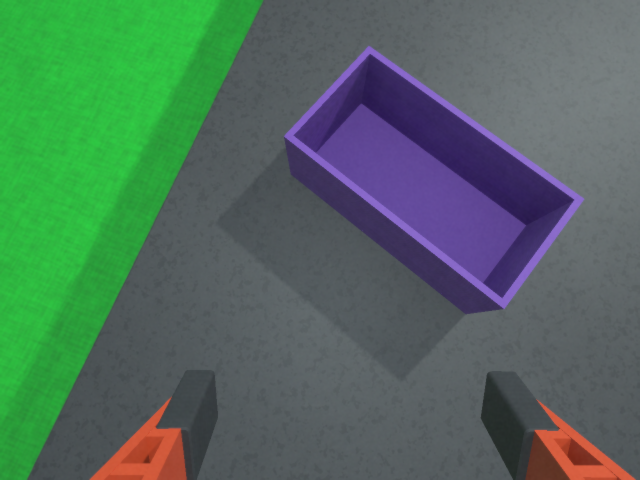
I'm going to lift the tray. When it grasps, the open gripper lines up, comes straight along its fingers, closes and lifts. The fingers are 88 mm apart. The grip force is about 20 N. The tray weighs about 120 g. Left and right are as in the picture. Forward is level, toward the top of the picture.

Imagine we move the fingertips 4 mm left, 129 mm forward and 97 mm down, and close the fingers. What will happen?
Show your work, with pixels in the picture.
Open fingertips: (260, 157) and (398, 158)
Their height above the table: 36 mm
Way in: clear.
The fingers overlap it by 30 mm from their tips.
Width at the pads: 34 mm
Once gripped, the pads press on it about 15° from head-on.
Weight: about 120 g
Center of mass: (416, 188)
The pads can hold that.
Answer: It's held firmly, and lifts cleanly.

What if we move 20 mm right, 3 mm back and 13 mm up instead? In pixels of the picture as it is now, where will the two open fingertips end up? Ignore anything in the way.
(273, 412) and (569, 413)
